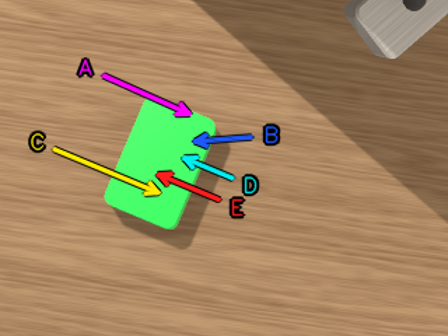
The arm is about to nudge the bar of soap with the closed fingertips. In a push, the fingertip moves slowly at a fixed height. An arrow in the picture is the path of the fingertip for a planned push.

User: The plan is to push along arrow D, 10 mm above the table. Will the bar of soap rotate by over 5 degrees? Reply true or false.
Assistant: true
